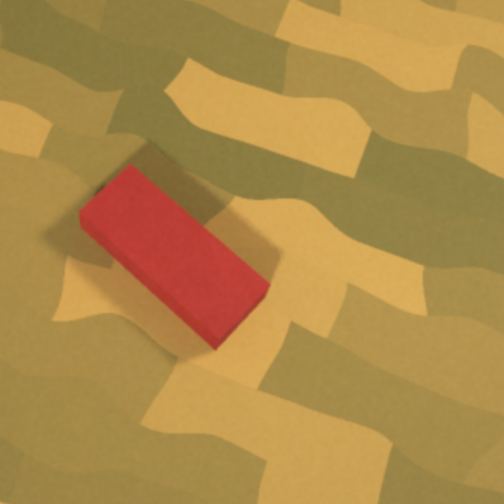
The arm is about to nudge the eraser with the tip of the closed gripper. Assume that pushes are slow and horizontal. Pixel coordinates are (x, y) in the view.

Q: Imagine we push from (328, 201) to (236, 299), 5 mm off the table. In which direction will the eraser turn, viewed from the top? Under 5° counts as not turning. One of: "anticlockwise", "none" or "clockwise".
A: clockwise
